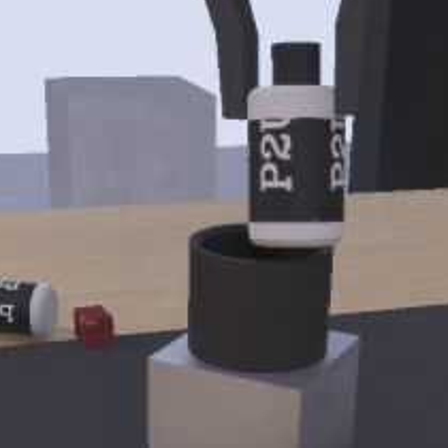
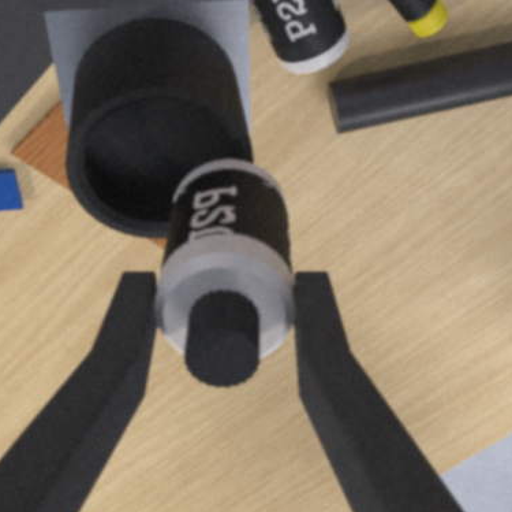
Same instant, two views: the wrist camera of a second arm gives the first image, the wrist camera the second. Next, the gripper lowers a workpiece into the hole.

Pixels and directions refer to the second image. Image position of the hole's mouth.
[161, 169]

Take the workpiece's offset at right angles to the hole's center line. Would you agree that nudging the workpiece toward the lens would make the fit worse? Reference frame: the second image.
No

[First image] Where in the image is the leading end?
[296, 243]

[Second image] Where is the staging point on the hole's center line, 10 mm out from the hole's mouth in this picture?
[162, 194]

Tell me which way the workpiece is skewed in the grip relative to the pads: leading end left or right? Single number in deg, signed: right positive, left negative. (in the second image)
0

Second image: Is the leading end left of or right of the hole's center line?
right

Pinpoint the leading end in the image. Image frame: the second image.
[230, 207]

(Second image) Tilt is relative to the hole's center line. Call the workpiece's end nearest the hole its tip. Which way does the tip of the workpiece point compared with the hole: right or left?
Right

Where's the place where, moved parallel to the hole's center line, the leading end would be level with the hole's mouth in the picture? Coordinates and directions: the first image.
[296, 257]

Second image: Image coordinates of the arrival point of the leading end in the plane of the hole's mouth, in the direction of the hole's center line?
[229, 196]

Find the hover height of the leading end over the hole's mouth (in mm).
4.2 mm

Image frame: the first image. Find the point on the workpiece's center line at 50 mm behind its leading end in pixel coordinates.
[296, 66]

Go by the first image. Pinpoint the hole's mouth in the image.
[261, 241]

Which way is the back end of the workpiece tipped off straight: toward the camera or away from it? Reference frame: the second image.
The back end is tipped toward the camera.

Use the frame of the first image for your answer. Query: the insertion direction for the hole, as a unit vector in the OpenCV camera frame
[-0.03, 0.90, 0.43]

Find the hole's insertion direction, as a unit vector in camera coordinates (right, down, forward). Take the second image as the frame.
[-0.13, -0.63, 0.77]
